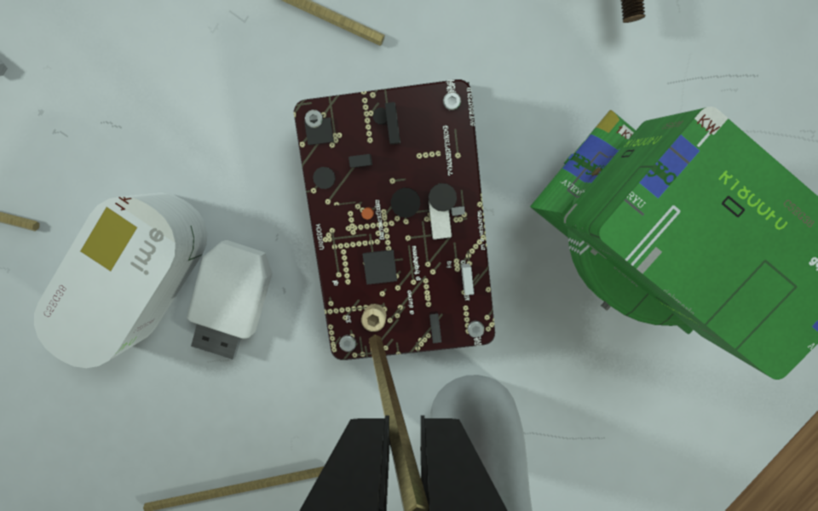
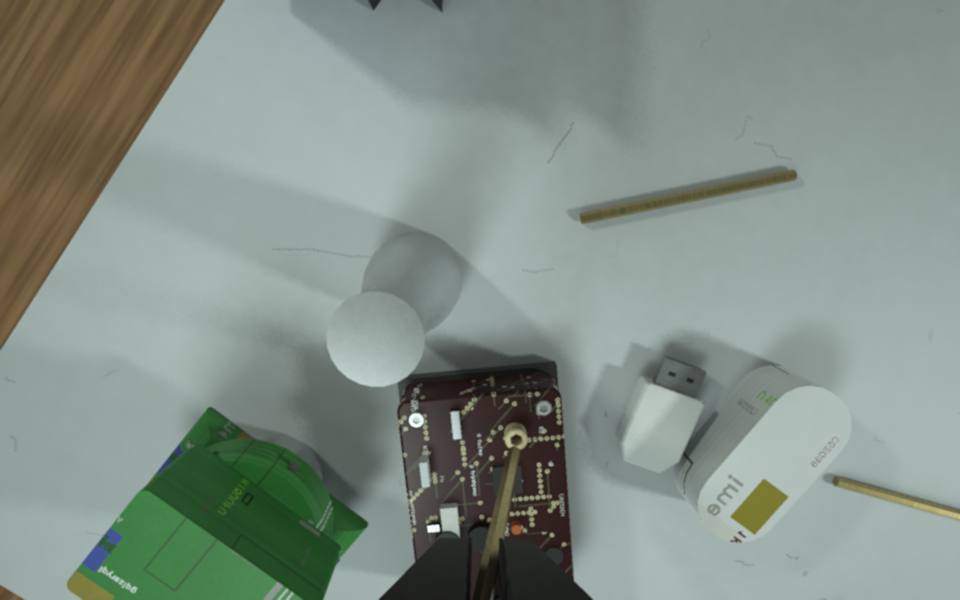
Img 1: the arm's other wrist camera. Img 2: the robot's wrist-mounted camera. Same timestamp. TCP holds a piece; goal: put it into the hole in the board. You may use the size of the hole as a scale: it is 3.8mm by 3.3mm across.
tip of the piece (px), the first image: (375, 340)
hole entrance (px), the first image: (373, 320)
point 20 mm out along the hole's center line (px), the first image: (365, 346)
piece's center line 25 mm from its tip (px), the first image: (384, 381)
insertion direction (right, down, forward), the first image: [0.02, -0.17, 0.99]
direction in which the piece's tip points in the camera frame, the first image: [-0.14, -0.16, 0.98]
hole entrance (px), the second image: (516, 440)
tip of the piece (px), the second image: (514, 451)
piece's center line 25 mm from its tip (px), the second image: (503, 500)
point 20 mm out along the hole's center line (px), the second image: (522, 473)
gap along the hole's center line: 1.13 cm
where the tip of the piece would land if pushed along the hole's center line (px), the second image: (511, 434)
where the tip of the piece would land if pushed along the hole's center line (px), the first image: (379, 326)
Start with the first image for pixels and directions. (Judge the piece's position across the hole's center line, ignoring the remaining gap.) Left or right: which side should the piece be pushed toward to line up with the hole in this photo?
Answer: left
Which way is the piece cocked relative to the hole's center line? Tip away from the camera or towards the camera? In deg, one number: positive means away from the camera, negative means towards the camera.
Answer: 3
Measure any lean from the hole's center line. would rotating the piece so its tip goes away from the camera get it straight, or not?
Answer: no
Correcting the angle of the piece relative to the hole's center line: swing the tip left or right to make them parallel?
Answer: right
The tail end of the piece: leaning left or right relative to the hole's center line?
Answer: right
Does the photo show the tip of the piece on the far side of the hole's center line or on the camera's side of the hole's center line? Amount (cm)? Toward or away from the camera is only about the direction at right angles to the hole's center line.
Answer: 0.13 cm to the far side
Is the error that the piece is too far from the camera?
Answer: Yes
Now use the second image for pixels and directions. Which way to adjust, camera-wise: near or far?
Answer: Far.
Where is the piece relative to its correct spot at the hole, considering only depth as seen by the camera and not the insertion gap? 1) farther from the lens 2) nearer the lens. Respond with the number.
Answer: 2
